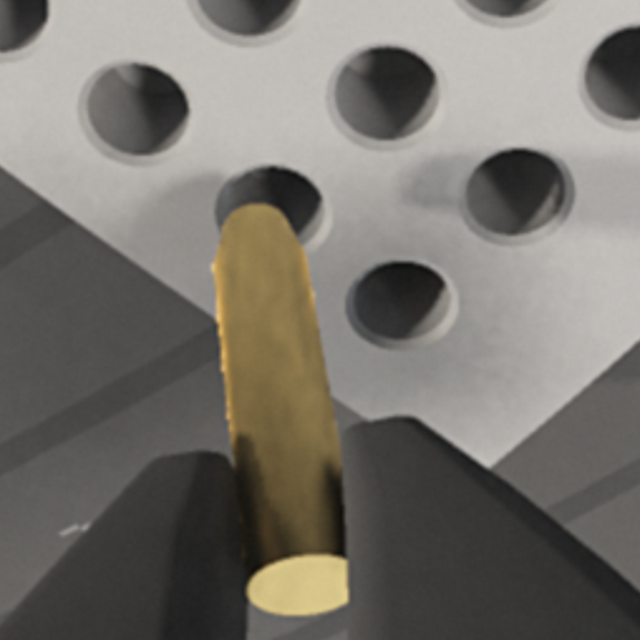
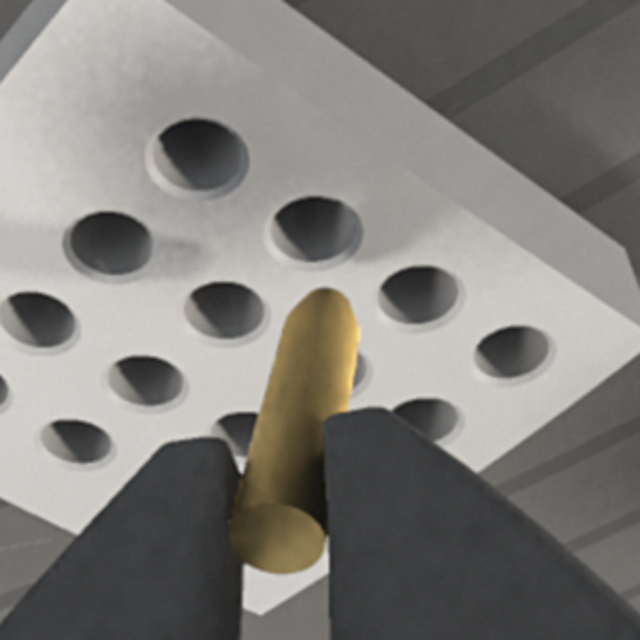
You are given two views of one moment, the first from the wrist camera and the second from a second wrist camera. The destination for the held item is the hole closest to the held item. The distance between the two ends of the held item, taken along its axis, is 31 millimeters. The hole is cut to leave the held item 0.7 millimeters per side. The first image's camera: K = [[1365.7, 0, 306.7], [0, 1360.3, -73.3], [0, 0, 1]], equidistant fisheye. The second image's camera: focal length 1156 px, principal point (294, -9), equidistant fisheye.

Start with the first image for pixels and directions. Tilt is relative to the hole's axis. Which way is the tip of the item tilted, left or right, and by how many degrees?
Left, 10 degrees
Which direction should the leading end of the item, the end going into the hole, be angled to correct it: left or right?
right
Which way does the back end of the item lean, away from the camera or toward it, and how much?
Away from the camera, 11 degrees.
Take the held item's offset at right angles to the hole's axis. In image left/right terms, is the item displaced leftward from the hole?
Yes
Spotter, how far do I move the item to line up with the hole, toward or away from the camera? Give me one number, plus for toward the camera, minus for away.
-2.9 mm
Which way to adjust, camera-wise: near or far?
Far.
